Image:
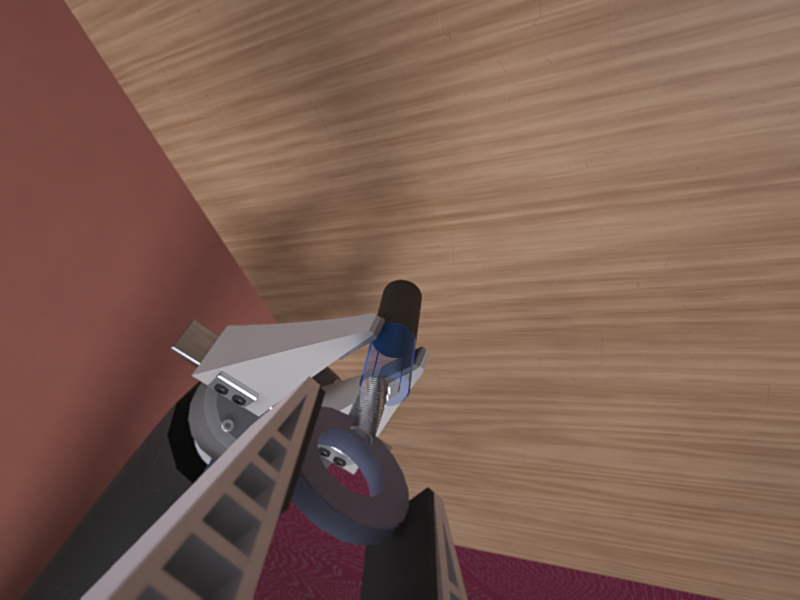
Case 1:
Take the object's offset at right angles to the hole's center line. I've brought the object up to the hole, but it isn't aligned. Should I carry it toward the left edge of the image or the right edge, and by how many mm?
The right edge, 2 mm

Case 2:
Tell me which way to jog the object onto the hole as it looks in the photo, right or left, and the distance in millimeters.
Right, 2 millimeters

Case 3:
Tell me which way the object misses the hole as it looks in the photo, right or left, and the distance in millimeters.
Left, 2 millimeters

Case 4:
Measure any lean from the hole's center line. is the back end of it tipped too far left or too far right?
left

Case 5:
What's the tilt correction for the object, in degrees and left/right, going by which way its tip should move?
4° left

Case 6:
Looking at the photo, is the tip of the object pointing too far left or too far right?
It's pointing too far right.

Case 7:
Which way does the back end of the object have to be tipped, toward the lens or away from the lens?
Away from the lens
